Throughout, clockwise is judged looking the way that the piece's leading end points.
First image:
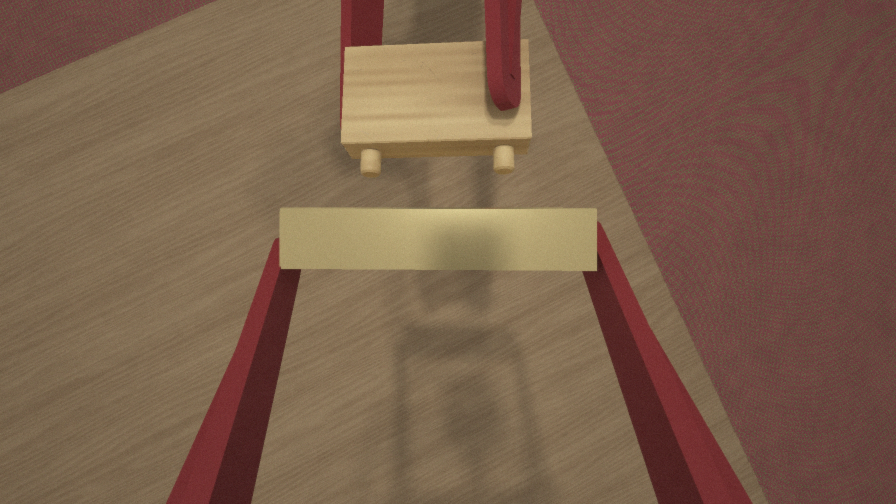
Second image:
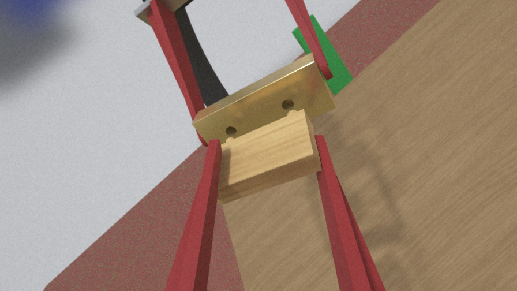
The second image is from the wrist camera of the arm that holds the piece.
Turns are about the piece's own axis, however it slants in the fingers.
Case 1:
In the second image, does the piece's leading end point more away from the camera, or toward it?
away

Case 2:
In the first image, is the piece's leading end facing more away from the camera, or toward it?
toward

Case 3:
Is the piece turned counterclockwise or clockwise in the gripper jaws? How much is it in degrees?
counterclockwise, 26 deg
